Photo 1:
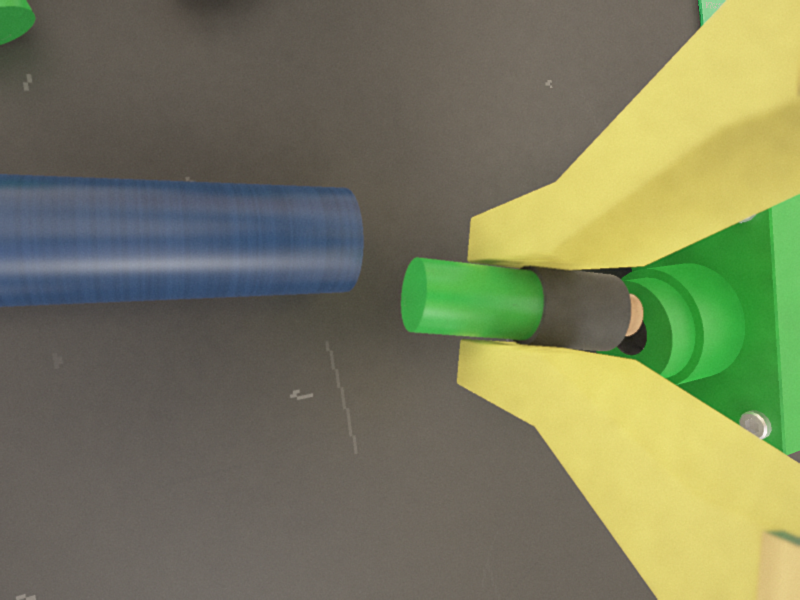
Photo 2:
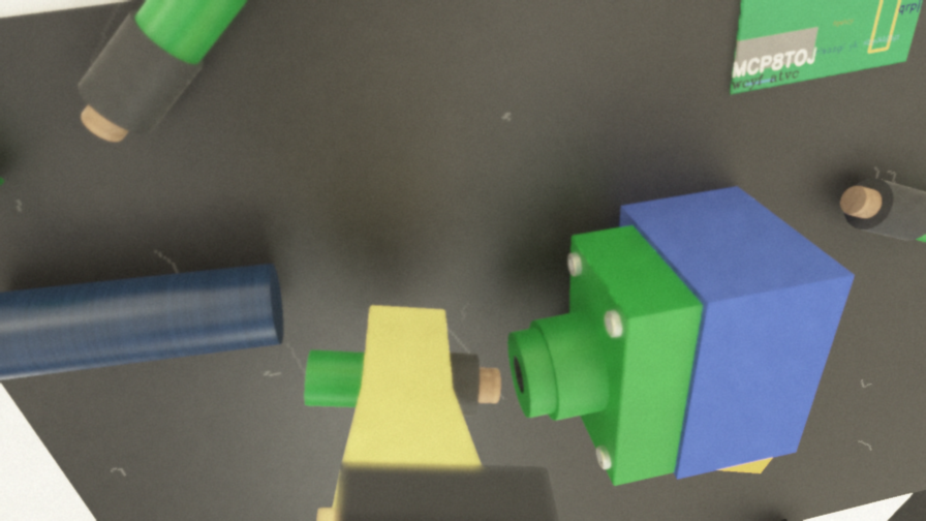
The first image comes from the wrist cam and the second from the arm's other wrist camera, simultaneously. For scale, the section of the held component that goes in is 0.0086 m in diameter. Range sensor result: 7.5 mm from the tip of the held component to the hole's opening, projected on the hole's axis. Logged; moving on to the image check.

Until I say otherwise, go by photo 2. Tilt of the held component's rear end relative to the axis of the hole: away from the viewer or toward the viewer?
toward

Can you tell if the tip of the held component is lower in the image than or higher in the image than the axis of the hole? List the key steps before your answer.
Tip at [497, 385], hole at [518, 374]
Gap along the axis ≈ 7.5 mm
Pushed straight in, it lands at [526, 379]
Its miss has a component of 6.7 px toward the bottom of the picture
Scale that way ≈ 3.91 px/mm
Offset = 6.7 / 3.91 = 1.7 mm
=> lower

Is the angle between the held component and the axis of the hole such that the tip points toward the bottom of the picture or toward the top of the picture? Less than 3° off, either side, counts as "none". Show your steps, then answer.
Tip at [497, 385]
30 mm back along its center line: [377, 380]
If it were straight, that would be at [379, 409]
The difference has a component of 28.6 px toward the top of the picture
At about 4.13 px/mm, that's 28.6 / 4.13 = 6.9 mm
Its rear end leans asin(6.9 / 30) = 13° that way, so its tip points toward the bottom of the picture
=> down

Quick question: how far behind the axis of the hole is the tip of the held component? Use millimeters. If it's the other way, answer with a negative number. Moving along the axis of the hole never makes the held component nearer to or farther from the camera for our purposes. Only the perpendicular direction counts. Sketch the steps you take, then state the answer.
Photo 2: tip at [497, 385], hole at [518, 374]
Photo 1: tip at [628, 315], hole at [628, 332]
Let g be the gap along the axis, d the offset away from photo 2's camera, and s the offset downward in photo 2
s ≈ 1.7 mm
In photo 2 it looks 5.8 mm out along the axis: 0.98 g + 0.18 d = 5.8
In photo 1 it looks -3.4 mm across the axis (down is positive): 0.54 d + 0.84 s = -3.4
Solving: g = 7.6 mm, d = -8.9 mm
=> -8.9
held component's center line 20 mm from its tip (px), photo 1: [543, 306]
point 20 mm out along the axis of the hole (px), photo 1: [557, 346]
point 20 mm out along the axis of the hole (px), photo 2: [445, 389]
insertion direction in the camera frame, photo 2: [0.98, -0.17, 0.12]
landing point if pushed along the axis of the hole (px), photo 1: [654, 310]
